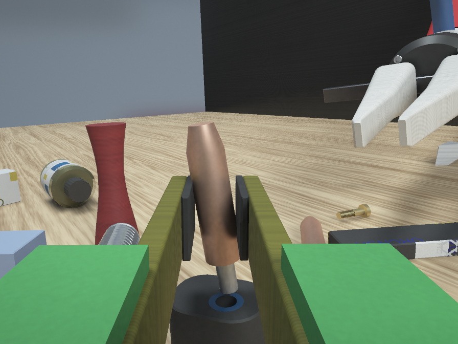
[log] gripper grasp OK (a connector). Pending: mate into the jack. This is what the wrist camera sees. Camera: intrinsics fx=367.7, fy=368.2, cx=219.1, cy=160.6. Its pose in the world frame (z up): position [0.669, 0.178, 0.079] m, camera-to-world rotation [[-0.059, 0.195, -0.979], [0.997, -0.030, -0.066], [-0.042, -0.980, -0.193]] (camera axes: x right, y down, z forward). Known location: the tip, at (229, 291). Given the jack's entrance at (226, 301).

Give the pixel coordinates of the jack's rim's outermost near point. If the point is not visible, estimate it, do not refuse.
(226, 307)

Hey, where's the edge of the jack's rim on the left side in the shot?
(215, 301)

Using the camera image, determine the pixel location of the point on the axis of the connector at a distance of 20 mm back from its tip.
(218, 228)

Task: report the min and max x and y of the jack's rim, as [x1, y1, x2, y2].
[215, 295, 236, 307]

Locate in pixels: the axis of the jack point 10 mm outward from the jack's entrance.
(224, 269)

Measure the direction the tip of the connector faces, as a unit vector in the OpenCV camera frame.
[0.16, 0.96, 0.22]

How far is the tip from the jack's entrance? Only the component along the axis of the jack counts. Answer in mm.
2 mm

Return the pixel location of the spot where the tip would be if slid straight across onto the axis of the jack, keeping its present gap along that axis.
(225, 296)

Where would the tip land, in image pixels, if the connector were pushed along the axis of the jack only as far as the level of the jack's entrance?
(229, 296)

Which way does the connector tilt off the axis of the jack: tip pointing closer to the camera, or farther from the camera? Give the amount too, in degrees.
1° farther

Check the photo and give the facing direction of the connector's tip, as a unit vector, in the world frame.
[-0.03, 0.11, -0.99]

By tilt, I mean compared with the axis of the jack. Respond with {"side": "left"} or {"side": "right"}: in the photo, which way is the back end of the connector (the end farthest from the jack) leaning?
{"side": "left"}

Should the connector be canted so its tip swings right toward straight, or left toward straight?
Left

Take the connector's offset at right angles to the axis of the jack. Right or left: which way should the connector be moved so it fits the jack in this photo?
left

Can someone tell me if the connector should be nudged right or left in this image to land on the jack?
It should be nudged left.

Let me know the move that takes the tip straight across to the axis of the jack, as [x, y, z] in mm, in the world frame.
[2.7, -0.9, 0.0]

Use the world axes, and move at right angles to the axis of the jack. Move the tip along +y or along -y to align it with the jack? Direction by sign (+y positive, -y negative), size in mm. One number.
-1

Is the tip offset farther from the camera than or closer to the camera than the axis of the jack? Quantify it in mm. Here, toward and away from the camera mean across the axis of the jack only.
3 mm farther
